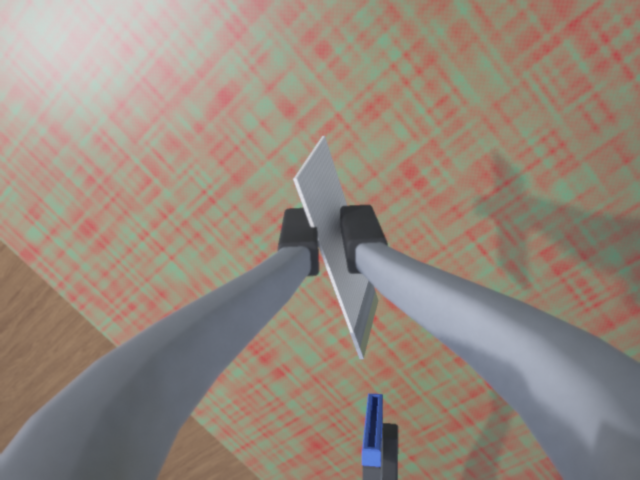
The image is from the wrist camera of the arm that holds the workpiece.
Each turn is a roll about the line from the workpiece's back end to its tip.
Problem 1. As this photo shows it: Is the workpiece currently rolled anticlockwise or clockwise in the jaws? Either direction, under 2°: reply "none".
Clockwise
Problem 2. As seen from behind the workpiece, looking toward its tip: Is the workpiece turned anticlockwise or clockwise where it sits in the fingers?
Clockwise
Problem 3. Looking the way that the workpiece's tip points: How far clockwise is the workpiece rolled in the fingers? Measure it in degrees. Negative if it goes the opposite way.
+17.5
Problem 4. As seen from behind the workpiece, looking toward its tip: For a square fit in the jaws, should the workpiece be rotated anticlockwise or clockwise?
Anticlockwise
